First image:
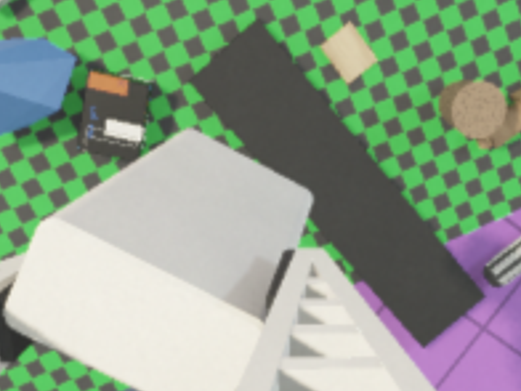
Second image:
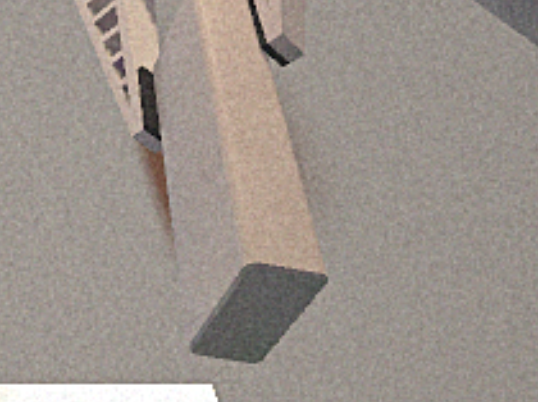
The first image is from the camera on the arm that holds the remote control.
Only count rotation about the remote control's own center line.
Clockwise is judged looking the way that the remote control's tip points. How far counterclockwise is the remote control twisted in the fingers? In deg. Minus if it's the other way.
-29
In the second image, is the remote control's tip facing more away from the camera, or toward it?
Toward
